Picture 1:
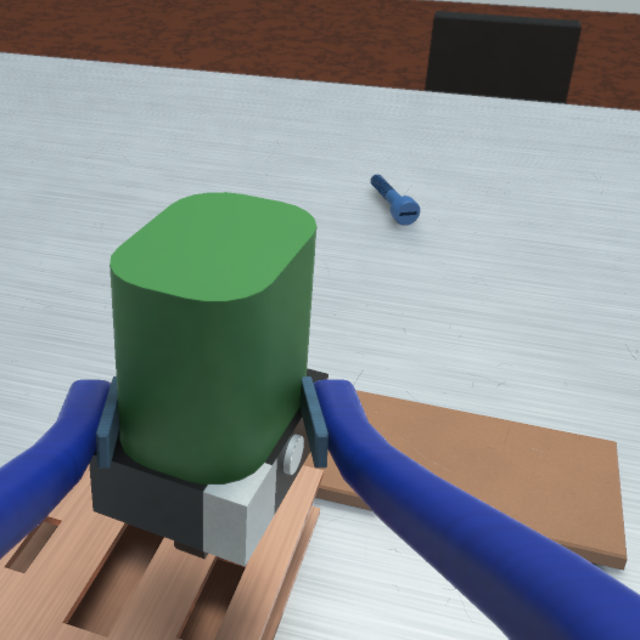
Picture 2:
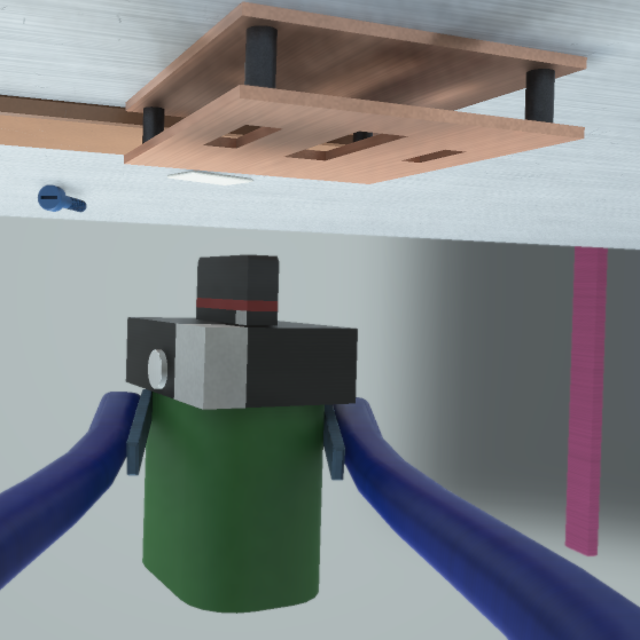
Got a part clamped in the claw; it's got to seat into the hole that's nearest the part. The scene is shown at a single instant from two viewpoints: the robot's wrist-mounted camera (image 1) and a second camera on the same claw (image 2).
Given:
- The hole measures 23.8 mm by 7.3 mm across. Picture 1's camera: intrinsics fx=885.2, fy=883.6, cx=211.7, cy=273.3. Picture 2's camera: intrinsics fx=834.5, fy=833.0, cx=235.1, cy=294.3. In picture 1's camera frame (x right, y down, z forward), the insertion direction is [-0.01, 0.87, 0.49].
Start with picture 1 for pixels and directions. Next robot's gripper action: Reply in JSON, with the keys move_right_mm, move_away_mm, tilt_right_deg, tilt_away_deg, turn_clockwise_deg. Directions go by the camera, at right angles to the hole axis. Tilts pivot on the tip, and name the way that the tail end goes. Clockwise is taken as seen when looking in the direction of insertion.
{"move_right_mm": -0.1, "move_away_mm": -0.2, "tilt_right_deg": 0, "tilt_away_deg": 0, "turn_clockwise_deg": -5}

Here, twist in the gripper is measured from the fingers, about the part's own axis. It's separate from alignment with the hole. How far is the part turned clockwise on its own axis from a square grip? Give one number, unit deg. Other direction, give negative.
25

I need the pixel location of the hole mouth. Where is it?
(213, 597)

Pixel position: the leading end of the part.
(215, 516)

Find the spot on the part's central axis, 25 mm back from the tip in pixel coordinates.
(216, 414)

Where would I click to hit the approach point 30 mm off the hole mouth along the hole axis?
(214, 488)

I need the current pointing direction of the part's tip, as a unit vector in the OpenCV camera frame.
[0.00, 0.87, 0.49]

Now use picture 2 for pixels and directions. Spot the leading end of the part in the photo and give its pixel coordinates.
(236, 256)

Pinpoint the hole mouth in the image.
(240, 137)

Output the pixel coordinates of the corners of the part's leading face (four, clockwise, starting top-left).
(199, 257), (247, 254), (277, 256), (226, 258)

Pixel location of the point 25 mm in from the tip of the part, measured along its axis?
(232, 387)

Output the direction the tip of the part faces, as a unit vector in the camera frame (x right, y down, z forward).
[0.03, -1.00, -0.01]

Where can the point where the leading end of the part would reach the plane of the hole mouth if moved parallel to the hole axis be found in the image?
(239, 137)

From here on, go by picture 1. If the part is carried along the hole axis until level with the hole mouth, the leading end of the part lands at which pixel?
(214, 596)
